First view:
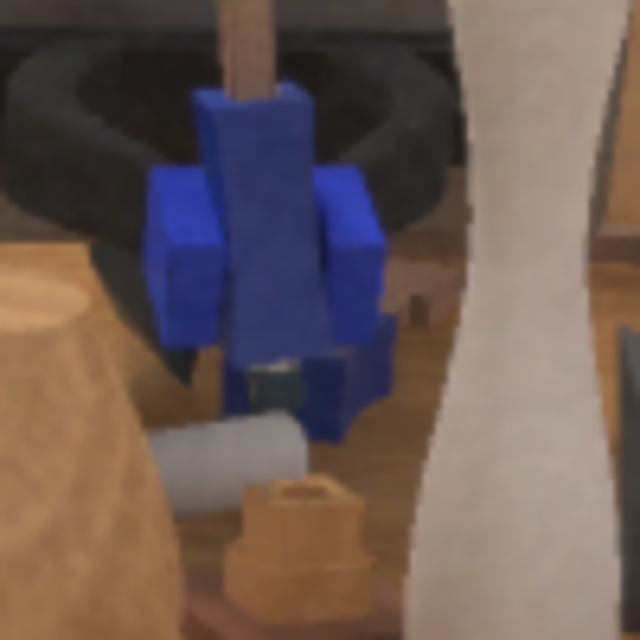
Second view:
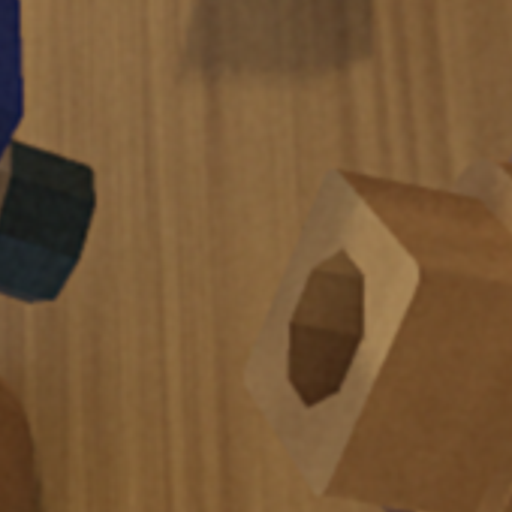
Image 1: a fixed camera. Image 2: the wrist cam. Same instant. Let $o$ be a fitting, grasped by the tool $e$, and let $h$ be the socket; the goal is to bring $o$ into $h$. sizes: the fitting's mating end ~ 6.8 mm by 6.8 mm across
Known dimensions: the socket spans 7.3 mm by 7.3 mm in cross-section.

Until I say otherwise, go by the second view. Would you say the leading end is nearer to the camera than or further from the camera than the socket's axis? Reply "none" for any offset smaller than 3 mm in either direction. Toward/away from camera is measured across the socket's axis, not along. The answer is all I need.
Further

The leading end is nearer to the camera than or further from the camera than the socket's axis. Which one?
Further

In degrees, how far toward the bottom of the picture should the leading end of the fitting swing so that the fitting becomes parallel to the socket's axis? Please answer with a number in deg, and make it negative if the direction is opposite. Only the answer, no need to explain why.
-7

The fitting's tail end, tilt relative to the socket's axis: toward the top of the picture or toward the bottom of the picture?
Up
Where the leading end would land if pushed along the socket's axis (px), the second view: (298, 282)
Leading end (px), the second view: (65, 237)
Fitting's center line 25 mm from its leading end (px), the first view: (261, 210)
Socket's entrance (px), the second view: (325, 328)
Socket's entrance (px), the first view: (303, 492)

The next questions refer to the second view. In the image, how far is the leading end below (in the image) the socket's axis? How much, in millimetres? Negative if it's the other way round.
-2
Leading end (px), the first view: (276, 400)
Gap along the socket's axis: 12 mm
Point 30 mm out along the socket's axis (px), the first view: (313, 266)
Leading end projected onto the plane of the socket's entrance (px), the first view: (272, 494)
